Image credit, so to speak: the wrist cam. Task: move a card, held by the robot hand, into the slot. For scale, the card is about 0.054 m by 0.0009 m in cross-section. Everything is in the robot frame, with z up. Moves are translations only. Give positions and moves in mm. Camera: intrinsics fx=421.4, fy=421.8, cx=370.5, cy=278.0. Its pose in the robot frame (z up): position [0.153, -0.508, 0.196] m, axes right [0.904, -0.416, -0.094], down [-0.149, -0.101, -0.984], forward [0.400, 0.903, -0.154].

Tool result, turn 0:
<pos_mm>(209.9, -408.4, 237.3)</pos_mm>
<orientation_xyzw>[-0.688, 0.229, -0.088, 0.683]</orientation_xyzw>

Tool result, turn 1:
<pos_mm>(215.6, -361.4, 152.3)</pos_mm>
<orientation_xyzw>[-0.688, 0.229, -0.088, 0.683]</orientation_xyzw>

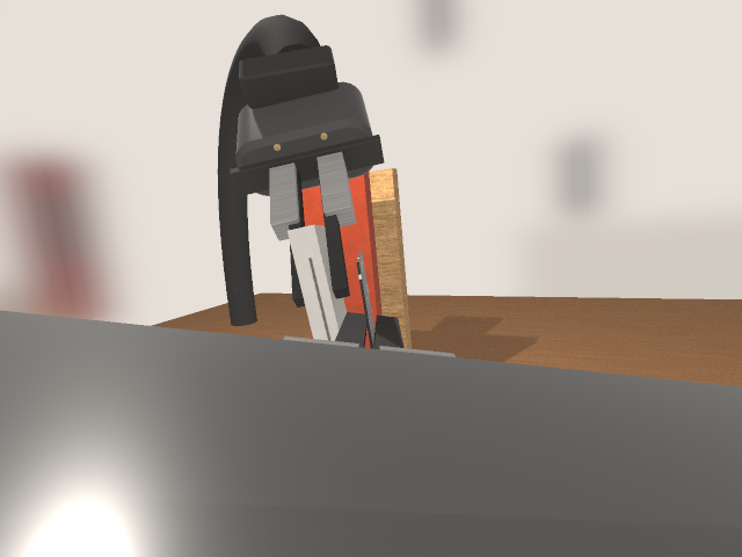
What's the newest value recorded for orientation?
[-0.688, 0.229, -0.088, 0.683]
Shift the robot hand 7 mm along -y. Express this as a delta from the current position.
(0.0, -7.0, 0.0)
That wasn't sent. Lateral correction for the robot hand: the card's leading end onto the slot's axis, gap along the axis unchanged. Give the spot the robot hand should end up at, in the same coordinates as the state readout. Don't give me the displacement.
(192.3, -350.5, 150.3)
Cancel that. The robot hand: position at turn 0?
(209.9, -408.4, 237.3)
